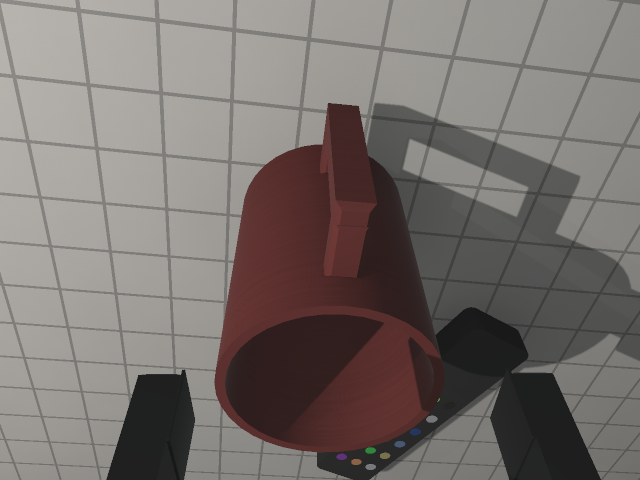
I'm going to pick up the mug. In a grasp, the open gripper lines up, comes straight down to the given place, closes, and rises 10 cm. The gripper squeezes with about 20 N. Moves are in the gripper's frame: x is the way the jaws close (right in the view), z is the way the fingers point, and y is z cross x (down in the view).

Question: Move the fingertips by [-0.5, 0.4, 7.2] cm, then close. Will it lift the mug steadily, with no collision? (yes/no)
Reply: yes

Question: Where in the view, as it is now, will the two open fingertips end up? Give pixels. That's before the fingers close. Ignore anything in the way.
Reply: [213, 233] and [426, 233]

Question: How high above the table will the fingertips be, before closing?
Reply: 6.2 cm

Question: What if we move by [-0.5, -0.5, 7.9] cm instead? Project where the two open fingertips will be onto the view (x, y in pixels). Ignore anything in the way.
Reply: [212, 201] and [425, 201]

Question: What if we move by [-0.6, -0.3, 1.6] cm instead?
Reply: [176, 339] and [461, 338]
